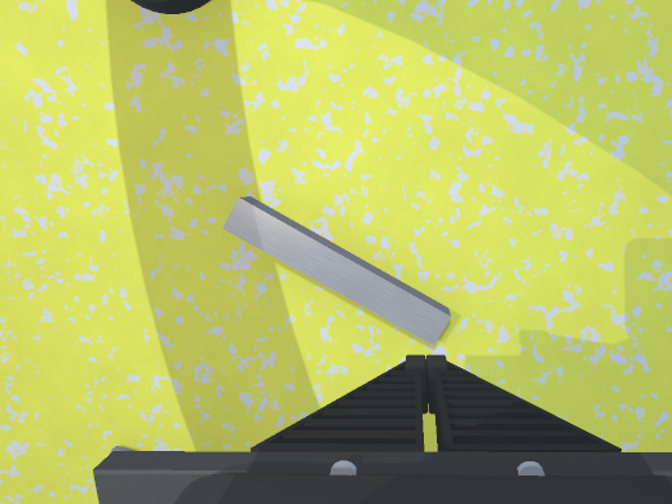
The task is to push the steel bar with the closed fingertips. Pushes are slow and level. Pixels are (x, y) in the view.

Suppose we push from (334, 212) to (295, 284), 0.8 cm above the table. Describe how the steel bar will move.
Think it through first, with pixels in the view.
In the view, it goes mostly down.
The center of mass is at (341, 270).
The push's line passes left of the center of mass.
Pushing down, left of the center of mass, turns it counterclockwise.
Answer: It slides, and turns counterclockwise by about 30° (seen from above).
